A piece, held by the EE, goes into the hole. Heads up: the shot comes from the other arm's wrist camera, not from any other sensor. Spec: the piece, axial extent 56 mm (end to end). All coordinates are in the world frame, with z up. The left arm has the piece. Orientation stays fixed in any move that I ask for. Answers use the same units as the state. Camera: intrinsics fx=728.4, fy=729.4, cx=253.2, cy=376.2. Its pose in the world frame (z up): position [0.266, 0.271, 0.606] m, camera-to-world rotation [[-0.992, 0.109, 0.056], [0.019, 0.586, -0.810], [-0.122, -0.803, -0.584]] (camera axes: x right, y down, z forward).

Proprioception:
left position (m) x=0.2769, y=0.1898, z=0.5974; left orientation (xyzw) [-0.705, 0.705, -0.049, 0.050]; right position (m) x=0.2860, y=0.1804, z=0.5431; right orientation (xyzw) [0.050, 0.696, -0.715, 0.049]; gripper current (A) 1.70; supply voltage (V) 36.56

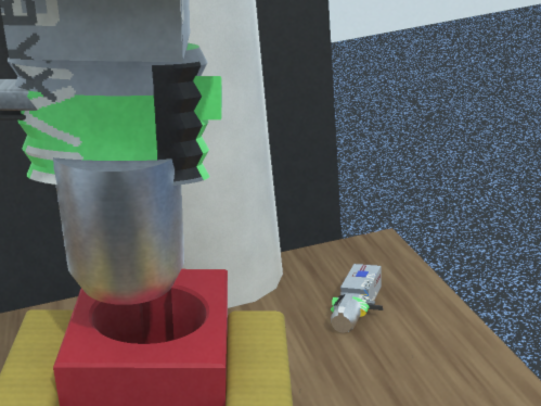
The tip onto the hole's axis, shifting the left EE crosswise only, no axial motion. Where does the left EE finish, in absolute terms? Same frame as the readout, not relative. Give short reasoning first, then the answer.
Now at x=0.2769, y=0.1898, z=0.5974
Move by x=-0.0019, y=-0.0031, z=-0.0003
x: 0.2769 - 0.0019 = 0.2750
y: 0.1898 - 0.0031 = 0.1867
z: 0.5974 - 0.0003 = 0.5971
Answer: x=0.2750, y=0.1867, z=0.5971

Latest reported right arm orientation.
[0.050, 0.696, -0.715, 0.049]
